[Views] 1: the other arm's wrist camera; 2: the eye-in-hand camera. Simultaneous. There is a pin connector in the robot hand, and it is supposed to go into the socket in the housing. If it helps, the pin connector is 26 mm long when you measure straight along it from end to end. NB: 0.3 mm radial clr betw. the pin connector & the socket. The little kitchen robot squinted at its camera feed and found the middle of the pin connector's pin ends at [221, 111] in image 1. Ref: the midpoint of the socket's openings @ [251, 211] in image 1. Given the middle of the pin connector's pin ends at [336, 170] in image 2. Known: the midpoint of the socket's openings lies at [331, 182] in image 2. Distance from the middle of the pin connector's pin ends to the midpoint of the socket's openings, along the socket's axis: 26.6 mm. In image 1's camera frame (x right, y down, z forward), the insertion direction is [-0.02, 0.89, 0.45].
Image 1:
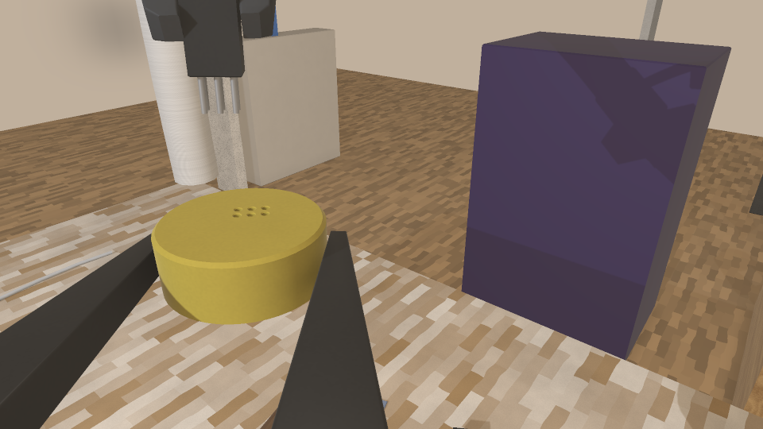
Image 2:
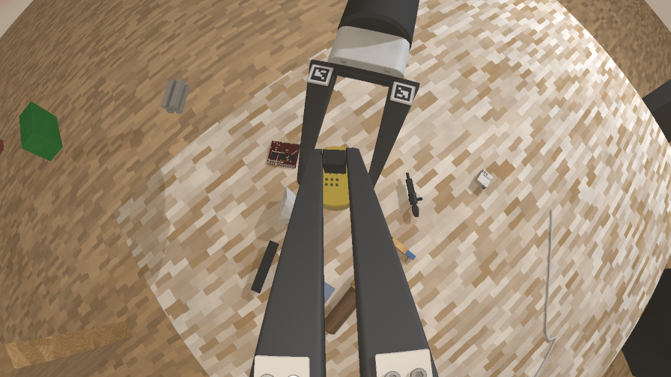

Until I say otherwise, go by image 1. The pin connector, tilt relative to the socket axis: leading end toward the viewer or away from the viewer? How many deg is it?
2° toward
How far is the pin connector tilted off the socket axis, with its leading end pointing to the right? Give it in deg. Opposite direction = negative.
-2
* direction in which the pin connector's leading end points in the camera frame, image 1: [-0.04, 0.91, 0.42]
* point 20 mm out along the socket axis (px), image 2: [330, 173]
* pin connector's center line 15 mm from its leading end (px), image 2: [335, 163]
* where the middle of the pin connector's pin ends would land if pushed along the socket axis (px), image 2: [337, 181]
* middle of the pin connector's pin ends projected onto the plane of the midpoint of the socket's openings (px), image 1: [235, 212]
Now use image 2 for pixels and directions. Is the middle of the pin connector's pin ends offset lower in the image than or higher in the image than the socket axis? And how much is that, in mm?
0.1 mm higher
